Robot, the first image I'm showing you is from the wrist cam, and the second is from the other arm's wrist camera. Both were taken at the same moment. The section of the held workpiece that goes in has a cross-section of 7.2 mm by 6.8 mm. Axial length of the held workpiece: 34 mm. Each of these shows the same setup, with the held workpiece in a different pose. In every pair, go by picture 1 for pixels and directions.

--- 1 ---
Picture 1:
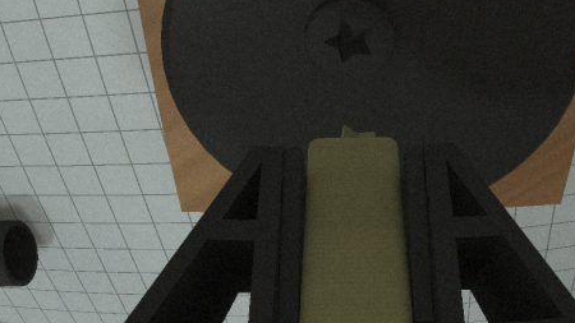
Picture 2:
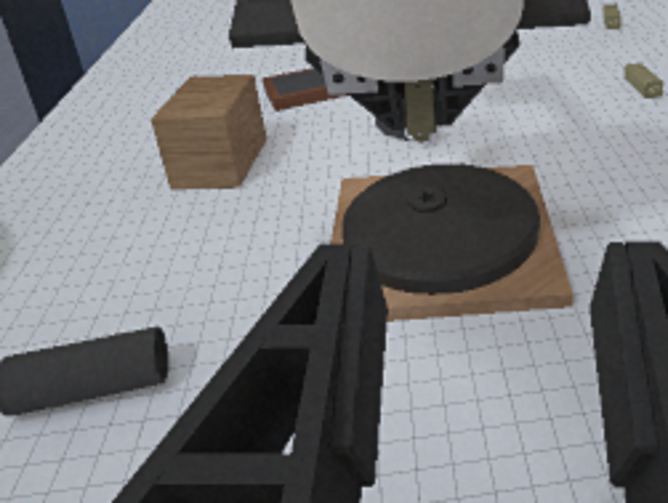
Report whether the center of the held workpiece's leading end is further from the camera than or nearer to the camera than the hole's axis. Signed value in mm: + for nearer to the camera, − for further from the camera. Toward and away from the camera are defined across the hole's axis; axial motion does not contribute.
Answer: 0
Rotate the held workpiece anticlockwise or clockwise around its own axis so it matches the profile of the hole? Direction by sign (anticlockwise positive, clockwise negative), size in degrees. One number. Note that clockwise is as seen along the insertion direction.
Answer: 0

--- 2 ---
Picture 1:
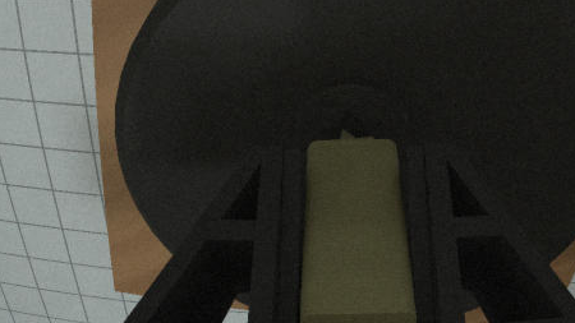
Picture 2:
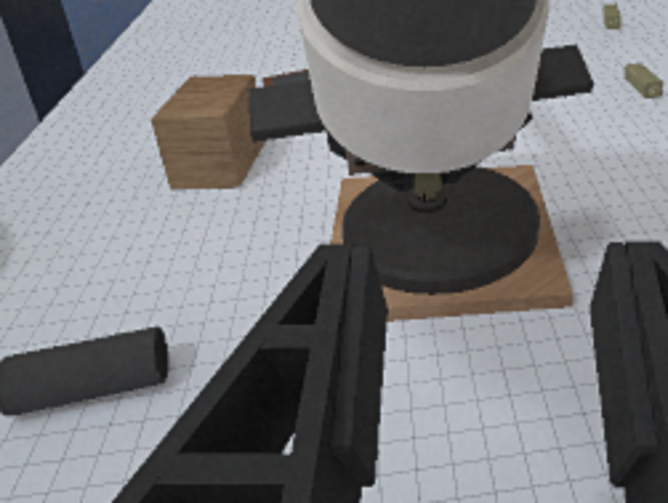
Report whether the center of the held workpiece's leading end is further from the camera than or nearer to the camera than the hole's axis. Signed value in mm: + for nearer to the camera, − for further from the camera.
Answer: -1
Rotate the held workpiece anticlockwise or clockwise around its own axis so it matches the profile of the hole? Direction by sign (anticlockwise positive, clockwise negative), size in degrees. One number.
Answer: -9

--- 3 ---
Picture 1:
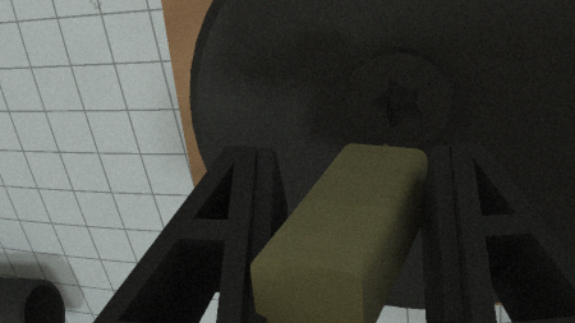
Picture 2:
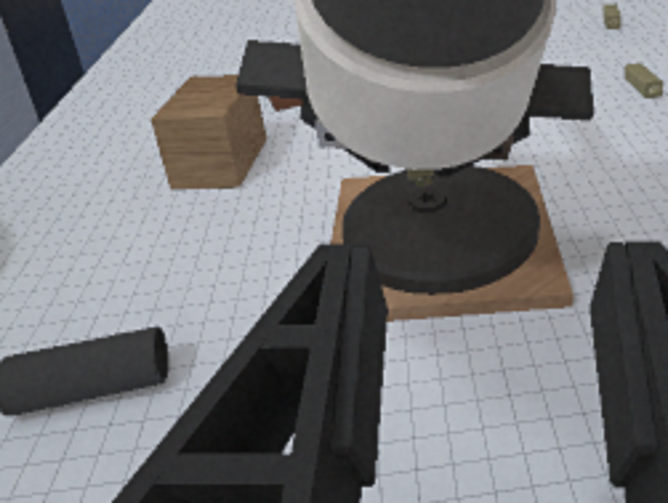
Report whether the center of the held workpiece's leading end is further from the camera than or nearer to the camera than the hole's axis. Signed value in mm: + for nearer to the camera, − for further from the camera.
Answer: -5
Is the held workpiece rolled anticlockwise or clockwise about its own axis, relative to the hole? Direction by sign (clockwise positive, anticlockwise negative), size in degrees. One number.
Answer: -2

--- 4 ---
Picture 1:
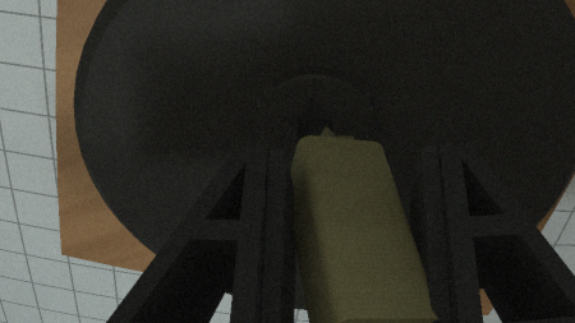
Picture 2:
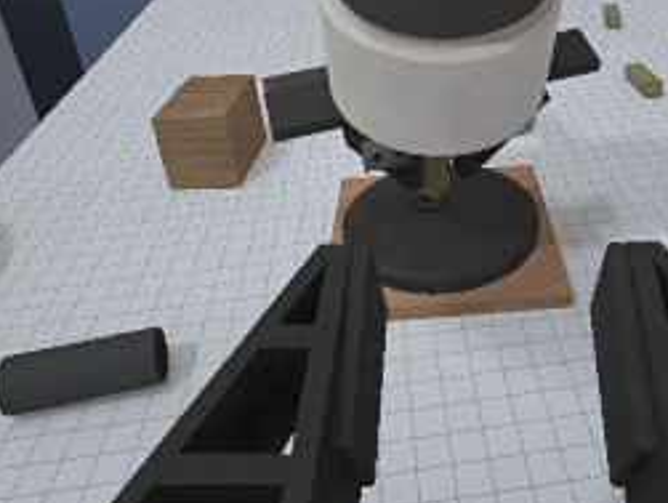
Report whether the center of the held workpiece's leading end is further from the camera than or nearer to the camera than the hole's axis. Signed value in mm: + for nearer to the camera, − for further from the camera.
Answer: -2
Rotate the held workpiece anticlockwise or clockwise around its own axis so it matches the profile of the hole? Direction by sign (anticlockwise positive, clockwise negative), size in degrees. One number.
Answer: 1

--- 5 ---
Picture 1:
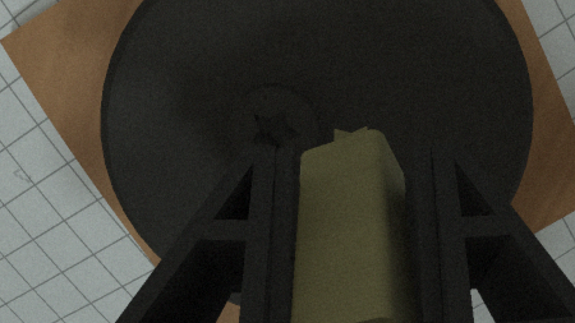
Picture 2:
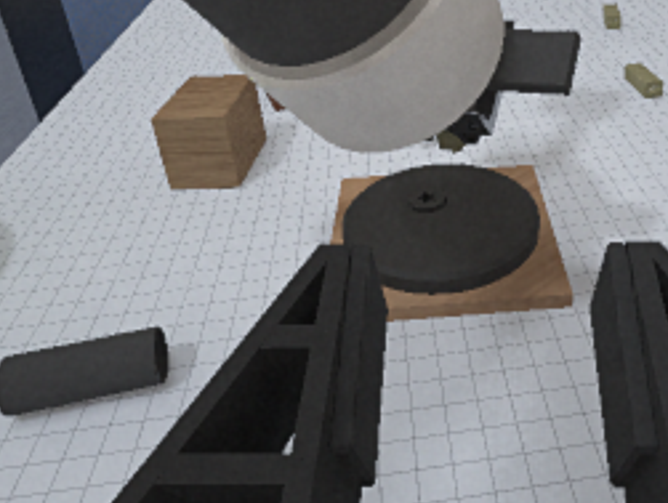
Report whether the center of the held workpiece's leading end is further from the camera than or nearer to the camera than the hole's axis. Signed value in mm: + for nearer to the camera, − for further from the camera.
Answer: 6
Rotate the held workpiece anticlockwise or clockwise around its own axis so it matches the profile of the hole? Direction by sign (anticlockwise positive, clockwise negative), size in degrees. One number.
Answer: 4
